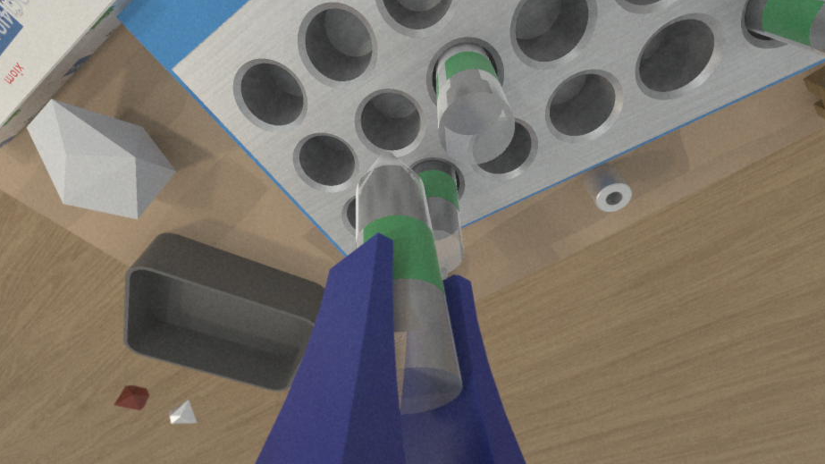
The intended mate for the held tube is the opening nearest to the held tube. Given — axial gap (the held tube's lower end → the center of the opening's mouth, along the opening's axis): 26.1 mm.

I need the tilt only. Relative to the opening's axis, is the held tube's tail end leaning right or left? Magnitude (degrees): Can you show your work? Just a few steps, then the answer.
Leading end at (387, 158)
50 mm back along its center line: (399, 284)
If it were straight, that would be at (368, 266)
The difference has a component of 34.0 px right
At about 4.53 px/mm, that's 34.0 / 4.53 = 7.5 mm
Its tail end leans asin(7.5 / 50) = 9° that way, so its leading end points left
Answer: Right, 9°
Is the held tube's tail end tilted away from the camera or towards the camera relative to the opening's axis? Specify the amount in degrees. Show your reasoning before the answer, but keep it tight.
If it were straight, the held tube would be seen about 28° from end-on
It's seen about 34° from end-on
Its tail end leans 34 - 28 = 6° away from the camera, so its leading end points towards the camera
Answer: Away, 6°
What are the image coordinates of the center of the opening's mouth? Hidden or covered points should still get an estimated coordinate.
(390, 125)
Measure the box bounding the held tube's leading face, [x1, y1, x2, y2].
[379, 152, 394, 165]
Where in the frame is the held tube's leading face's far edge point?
(385, 165)
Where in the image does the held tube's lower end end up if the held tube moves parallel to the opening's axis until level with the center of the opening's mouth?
(392, 125)
